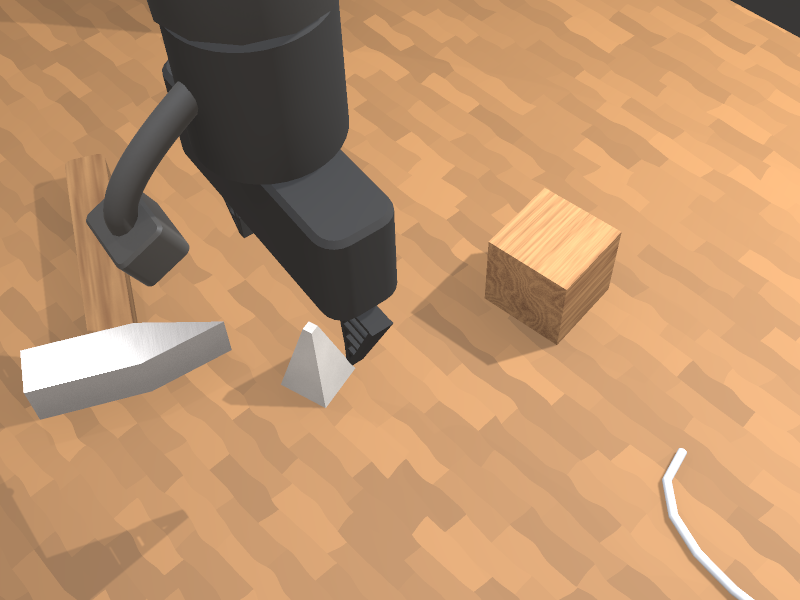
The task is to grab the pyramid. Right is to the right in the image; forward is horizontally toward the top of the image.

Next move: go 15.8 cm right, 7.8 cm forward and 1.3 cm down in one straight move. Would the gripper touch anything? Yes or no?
No
